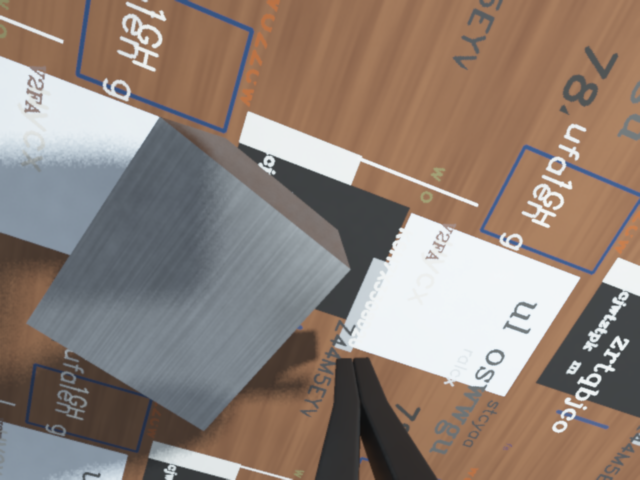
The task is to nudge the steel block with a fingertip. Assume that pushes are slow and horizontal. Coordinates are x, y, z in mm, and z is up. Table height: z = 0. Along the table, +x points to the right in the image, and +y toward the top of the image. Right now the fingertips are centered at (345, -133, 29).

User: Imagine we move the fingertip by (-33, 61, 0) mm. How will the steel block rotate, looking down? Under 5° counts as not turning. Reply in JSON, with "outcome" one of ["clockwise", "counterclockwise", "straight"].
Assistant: {"outcome": "counterclockwise"}
